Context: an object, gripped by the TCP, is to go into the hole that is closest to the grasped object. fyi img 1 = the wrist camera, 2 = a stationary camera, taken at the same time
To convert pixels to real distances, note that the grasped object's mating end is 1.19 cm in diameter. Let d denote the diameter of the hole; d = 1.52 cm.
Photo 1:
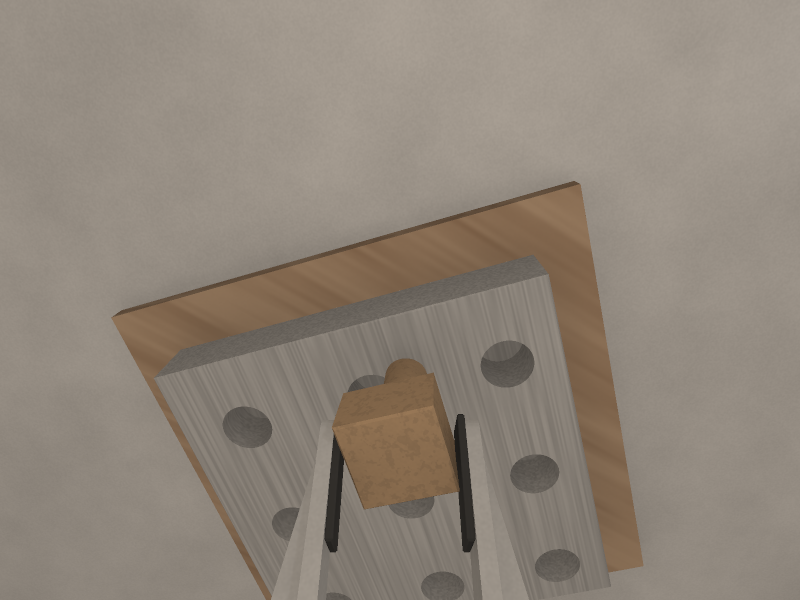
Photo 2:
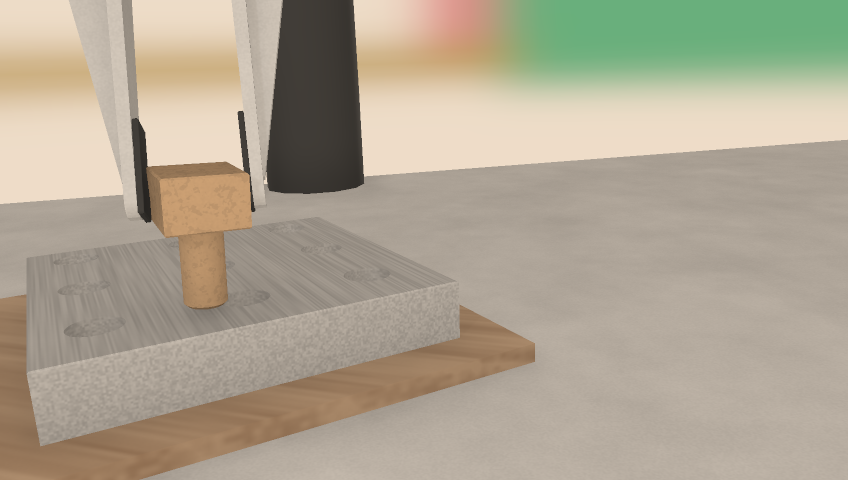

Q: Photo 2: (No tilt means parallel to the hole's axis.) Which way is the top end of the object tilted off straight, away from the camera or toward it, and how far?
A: Toward the camera, 2 degrees

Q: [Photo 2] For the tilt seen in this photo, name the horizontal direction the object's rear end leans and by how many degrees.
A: Right, 2°

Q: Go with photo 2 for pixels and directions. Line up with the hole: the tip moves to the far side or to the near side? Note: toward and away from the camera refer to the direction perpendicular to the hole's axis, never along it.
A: Far side

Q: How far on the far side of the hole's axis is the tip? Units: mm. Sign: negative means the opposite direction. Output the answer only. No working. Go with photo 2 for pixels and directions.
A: -8.0
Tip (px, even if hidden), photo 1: [406, 375]
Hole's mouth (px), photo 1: [372, 397]
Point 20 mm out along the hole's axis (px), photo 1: [366, 439]
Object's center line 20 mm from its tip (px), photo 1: [402, 415]
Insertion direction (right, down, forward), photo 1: [0.03, -0.37, 0.93]
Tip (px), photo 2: [206, 303]
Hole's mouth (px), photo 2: [244, 297]
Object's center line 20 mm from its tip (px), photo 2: [201, 234]
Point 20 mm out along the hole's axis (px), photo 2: [237, 232]
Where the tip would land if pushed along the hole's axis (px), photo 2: [207, 311]
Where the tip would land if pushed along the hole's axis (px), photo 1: [406, 371]

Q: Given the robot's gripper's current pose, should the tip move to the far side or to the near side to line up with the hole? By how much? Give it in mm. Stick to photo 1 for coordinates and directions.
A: 9.6 mm to the far side
